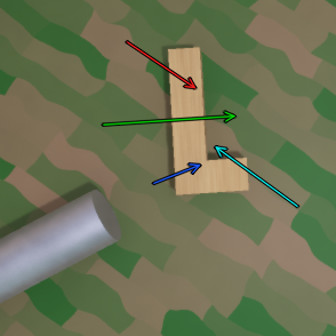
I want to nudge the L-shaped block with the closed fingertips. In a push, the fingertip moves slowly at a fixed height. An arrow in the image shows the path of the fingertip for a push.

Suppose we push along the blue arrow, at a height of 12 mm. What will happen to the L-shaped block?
It slides, and turns counterclockwise by about 20° (seen from above).
